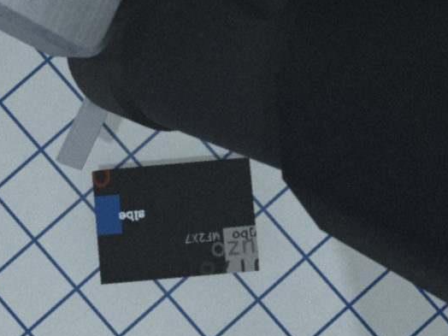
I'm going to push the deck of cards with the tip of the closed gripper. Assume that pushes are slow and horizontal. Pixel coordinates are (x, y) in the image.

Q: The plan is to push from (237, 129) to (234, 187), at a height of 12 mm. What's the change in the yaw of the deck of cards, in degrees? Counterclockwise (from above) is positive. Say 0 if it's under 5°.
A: -22

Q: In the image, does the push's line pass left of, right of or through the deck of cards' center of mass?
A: Right of it
